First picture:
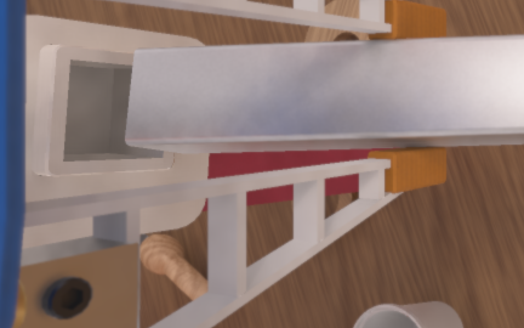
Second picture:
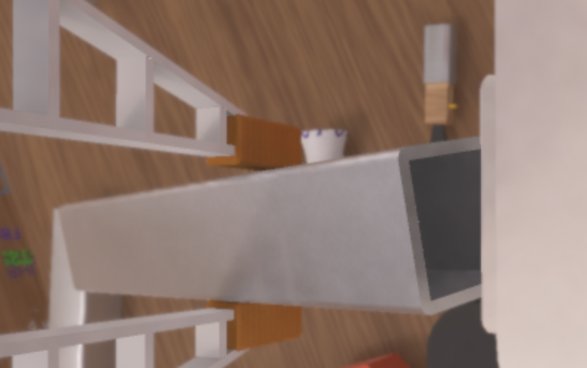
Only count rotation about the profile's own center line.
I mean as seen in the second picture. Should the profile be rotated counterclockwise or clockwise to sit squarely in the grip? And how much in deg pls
10 degrees clockwise

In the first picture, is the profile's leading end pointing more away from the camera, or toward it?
Away

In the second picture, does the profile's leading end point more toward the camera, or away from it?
Toward

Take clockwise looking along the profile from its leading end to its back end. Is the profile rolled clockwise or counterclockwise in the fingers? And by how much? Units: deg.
10 degrees counterclockwise
